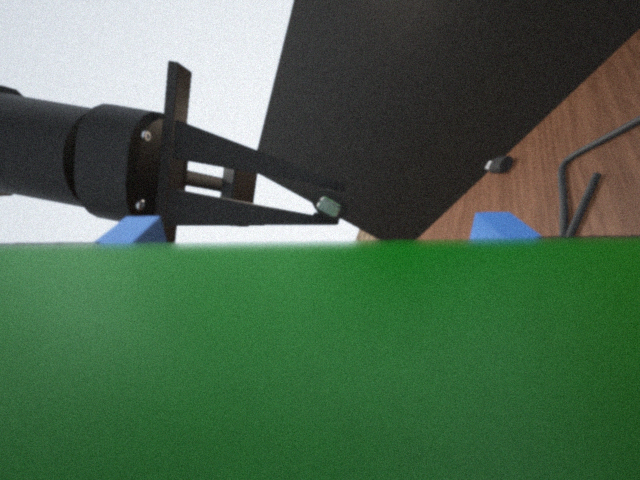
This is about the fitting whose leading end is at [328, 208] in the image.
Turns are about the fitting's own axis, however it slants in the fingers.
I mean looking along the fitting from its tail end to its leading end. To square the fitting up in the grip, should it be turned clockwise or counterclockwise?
clockwise
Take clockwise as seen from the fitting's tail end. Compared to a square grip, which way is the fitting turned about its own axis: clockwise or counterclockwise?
counterclockwise
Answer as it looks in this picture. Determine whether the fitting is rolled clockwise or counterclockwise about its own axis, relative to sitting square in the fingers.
clockwise
